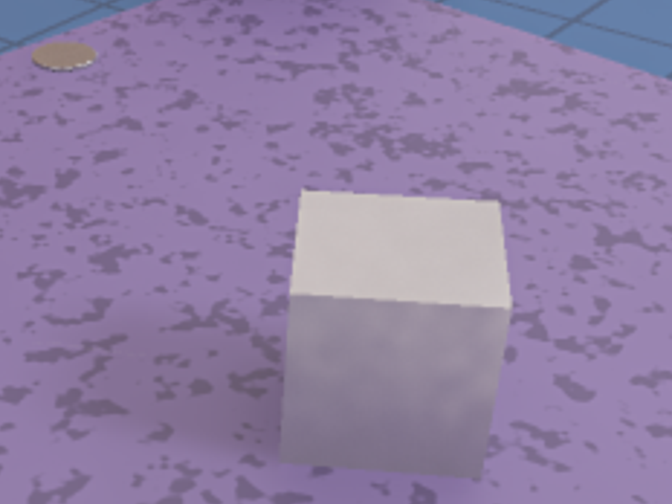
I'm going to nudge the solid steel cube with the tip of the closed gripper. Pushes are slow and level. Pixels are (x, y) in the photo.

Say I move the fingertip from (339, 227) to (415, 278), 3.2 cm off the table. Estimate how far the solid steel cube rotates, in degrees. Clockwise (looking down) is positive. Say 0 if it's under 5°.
21
